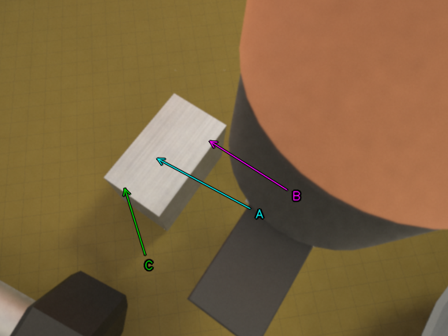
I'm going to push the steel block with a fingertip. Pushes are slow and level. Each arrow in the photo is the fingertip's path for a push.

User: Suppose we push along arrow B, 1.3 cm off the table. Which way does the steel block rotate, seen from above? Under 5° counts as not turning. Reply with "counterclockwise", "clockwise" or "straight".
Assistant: counterclockwise
